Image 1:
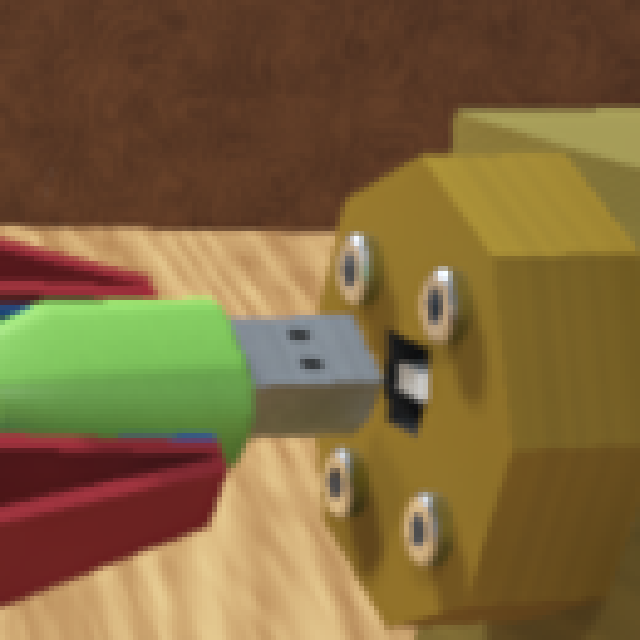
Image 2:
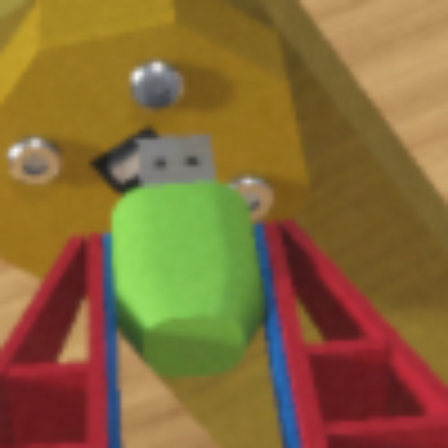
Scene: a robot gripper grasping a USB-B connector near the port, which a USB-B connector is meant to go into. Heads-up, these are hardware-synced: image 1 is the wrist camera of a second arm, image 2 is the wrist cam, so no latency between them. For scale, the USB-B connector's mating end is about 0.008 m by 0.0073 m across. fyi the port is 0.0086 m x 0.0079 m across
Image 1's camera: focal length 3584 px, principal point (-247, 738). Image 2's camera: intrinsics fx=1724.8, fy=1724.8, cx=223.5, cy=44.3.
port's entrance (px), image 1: (405, 384)
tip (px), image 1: (357, 379)
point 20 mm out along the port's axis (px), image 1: (185, 392)
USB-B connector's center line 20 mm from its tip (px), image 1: (130, 388)
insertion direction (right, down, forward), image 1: [0.97, -0.06, 0.25]
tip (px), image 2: (174, 163)
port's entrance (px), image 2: (138, 167)
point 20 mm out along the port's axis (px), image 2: (145, 267)
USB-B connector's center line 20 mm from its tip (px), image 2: (185, 267)
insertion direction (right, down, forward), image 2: [-0.08, -0.47, 0.88]
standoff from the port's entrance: 7.2 mm
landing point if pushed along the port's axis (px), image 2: (171, 130)
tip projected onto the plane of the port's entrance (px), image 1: (437, 376)
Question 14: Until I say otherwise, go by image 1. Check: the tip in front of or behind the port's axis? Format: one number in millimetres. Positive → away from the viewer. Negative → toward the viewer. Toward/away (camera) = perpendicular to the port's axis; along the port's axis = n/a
-6.2
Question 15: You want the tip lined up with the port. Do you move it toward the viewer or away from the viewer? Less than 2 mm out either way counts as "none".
away
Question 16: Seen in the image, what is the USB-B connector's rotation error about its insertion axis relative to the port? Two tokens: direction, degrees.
clockwise 32
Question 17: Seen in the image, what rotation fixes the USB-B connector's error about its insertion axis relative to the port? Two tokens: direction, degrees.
anticlockwise 32
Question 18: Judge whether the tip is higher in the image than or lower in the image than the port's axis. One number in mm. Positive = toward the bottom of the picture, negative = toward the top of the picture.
-0.5
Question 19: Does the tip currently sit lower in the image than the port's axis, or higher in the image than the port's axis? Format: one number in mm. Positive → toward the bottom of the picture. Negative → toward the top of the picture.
-0.5
